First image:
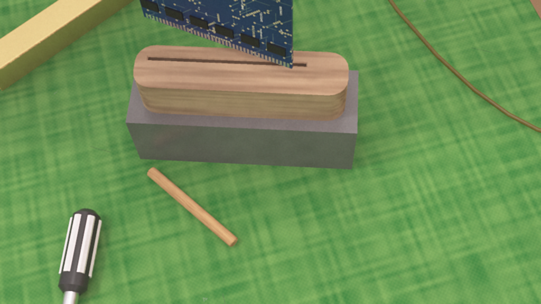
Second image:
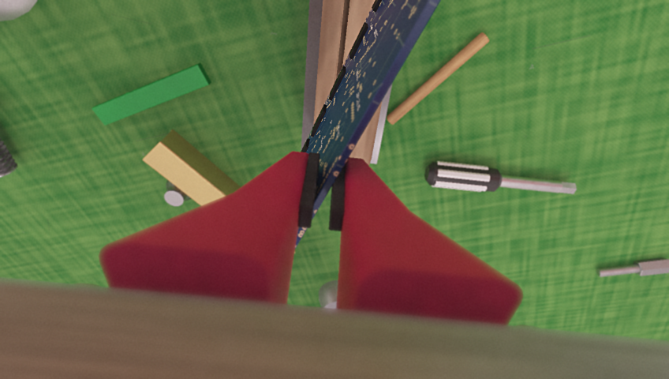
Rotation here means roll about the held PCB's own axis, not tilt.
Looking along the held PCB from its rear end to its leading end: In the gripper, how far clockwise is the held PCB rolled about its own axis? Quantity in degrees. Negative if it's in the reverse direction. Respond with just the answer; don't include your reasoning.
20

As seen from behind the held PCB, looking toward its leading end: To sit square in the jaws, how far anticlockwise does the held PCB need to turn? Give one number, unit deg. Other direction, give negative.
20

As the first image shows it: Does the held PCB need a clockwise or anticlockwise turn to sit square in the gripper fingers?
anticlockwise

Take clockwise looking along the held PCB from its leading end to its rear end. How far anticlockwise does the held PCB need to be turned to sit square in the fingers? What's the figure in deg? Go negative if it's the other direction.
-20
